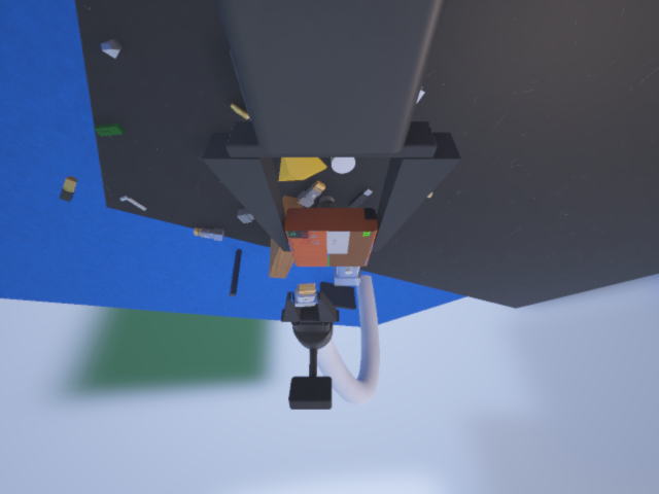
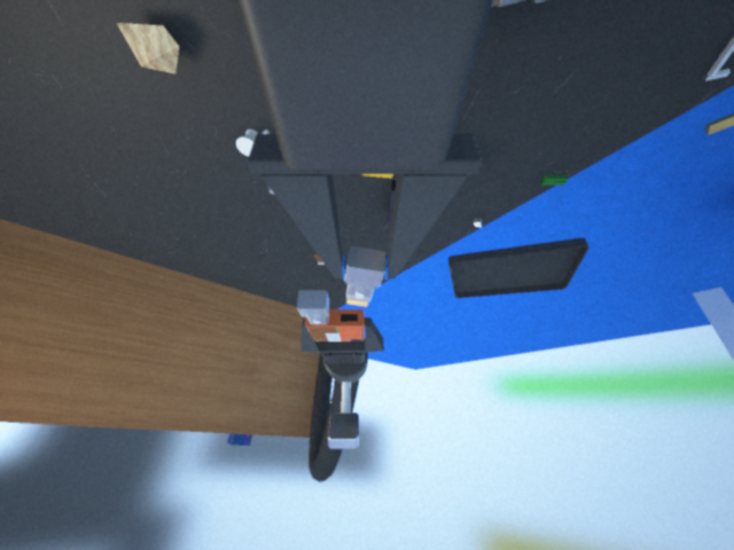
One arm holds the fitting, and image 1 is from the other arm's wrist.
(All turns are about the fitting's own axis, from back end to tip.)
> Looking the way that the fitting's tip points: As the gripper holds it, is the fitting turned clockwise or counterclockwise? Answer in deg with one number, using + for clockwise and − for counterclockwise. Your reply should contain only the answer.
6
